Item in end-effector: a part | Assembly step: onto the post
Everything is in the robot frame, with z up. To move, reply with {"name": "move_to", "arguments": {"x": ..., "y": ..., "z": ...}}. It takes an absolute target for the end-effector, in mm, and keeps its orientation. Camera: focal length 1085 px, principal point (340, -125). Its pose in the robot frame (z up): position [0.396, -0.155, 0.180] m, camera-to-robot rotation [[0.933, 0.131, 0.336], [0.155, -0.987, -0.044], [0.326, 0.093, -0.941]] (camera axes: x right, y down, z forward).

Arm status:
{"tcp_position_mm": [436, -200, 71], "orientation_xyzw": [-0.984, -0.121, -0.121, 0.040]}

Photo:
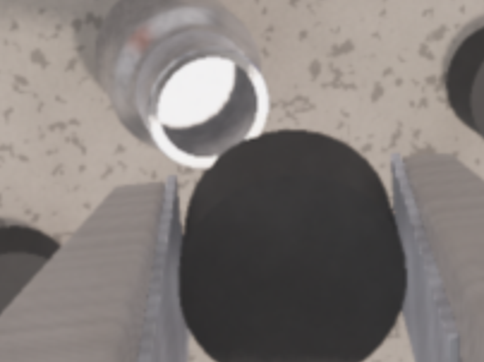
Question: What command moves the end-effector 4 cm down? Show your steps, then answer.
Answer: Now at [436, -200, 71]
Move by [0, 0, -40]
x: 436 + 0 = 436
y: -200 + 0 = -200
z: 71 - 40 = 31
=> {"name": "move_to", "arguments": {"x": 436, "y": -200, "z": 31}}
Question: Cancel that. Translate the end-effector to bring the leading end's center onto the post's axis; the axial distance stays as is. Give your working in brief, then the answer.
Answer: Now at [436, -200, 71]
Move by [1, 0, 0]
x: 436 + 1 = 437
y: -200 + 0 = -200
z: 71 + 0 = 71
=> {"name": "move_to", "arguments": {"x": 437, "y": -200, "z": 71}}
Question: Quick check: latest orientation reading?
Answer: [-0.984, -0.121, -0.121, 0.040]
